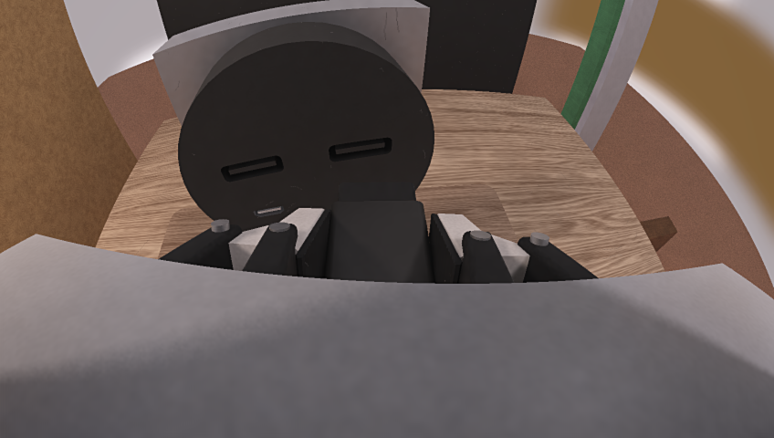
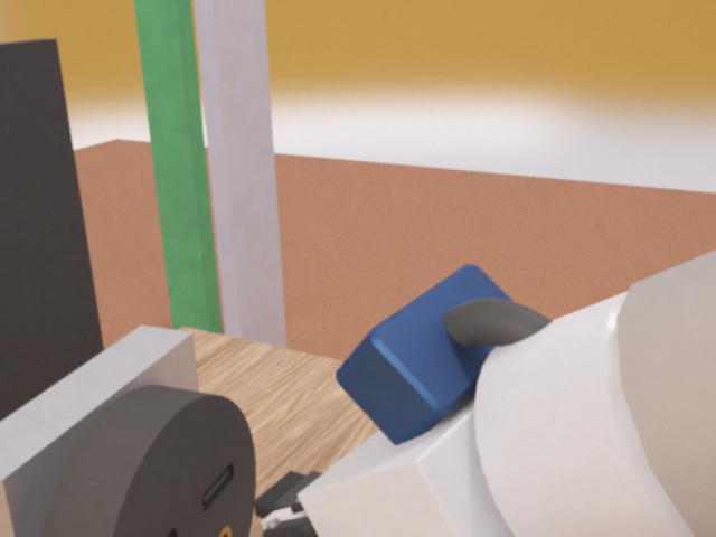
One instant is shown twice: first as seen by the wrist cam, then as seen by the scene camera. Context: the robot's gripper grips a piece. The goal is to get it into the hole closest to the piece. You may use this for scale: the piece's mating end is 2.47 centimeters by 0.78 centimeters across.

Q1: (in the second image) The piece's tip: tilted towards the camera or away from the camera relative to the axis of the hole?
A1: Away
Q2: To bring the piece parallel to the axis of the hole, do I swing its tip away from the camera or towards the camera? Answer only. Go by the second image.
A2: Towards
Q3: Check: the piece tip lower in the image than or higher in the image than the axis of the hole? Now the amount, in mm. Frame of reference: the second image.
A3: Higher, 2.0 mm
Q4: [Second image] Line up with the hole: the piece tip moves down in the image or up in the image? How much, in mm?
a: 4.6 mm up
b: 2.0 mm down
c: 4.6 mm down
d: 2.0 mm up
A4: b
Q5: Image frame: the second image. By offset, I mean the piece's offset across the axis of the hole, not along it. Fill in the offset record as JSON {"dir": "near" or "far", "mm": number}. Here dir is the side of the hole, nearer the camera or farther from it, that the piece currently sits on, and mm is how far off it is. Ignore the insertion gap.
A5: {"dir": "near", "mm": 1.4}
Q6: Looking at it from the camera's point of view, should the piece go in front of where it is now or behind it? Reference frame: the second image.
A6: behind
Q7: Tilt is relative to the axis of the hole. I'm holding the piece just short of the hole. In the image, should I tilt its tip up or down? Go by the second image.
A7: Down
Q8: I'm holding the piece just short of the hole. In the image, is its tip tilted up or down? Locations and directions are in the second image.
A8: Up
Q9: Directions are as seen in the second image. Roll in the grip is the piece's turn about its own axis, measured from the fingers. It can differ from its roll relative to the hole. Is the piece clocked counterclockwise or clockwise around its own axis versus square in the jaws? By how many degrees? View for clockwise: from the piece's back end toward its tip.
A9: 0°
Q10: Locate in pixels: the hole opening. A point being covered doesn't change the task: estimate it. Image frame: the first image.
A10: (360, 149)
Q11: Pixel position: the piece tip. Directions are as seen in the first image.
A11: (376, 190)
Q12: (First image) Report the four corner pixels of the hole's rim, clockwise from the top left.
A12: (328, 146), (392, 136), (391, 153), (330, 162)
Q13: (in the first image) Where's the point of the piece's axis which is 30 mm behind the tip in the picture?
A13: (378, 269)
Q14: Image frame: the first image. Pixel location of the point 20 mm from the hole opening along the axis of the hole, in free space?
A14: (372, 184)
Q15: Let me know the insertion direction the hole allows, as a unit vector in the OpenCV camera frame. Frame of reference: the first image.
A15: [-0.22, -0.77, 0.60]
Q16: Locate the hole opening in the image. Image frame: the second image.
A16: (218, 486)
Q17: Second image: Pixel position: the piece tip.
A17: (274, 492)
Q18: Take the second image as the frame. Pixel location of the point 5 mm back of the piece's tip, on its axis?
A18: (283, 496)
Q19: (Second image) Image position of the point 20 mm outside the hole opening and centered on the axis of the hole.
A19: (262, 495)
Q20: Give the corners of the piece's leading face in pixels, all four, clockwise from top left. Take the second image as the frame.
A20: (252, 500), (291, 468), (293, 485), (255, 518)
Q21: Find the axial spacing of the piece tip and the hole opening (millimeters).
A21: 25.1 mm
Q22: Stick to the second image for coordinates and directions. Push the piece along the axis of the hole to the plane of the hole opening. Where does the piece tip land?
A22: (218, 481)
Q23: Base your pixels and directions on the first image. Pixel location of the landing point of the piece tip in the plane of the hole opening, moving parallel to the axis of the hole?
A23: (361, 144)
